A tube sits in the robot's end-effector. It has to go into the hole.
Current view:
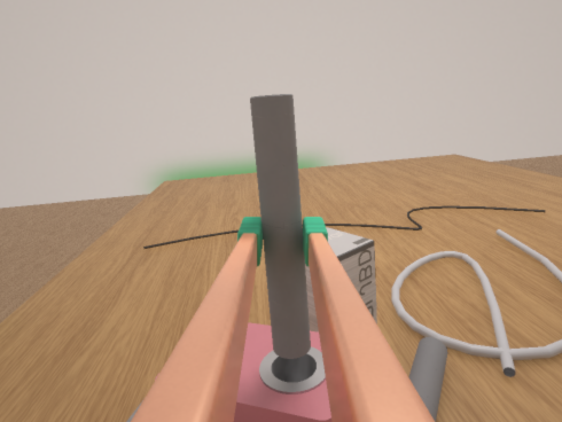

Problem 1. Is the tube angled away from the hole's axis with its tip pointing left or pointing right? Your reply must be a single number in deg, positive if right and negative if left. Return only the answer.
0

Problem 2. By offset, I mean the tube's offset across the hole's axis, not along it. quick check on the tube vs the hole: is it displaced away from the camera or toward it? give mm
toward the camera, 2.6 mm

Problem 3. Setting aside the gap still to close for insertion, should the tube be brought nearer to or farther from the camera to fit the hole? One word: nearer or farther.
farther

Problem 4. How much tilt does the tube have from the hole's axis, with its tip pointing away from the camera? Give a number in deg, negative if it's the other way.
0

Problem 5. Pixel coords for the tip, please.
(291, 346)

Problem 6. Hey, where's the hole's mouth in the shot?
(293, 366)

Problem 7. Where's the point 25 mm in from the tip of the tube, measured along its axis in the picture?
(287, 293)

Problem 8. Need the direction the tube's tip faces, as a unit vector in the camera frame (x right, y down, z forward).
[0.08, 0.98, 0.19]

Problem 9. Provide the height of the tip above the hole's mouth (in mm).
11.7

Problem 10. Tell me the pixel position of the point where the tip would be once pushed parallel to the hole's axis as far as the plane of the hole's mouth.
(293, 370)

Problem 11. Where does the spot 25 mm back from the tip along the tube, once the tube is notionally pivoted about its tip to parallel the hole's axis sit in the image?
(287, 293)
